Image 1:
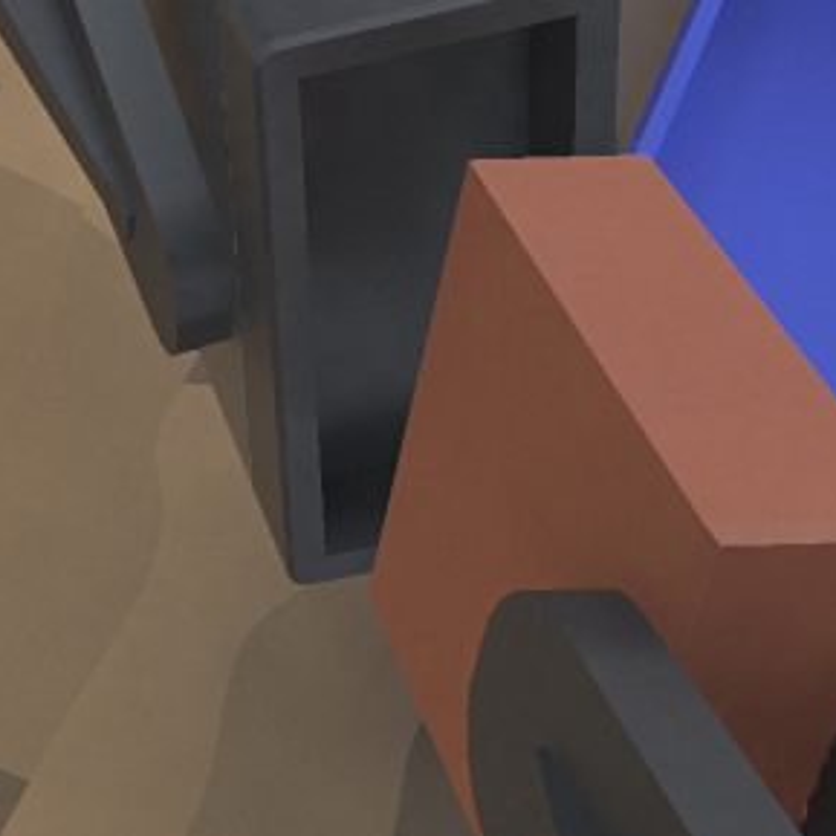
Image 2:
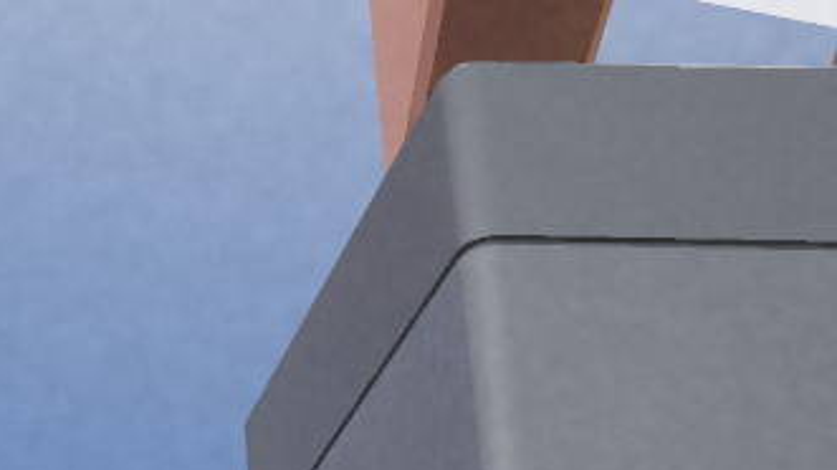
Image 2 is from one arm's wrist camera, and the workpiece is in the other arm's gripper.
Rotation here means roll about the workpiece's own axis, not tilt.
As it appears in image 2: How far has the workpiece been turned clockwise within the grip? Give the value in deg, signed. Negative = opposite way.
0
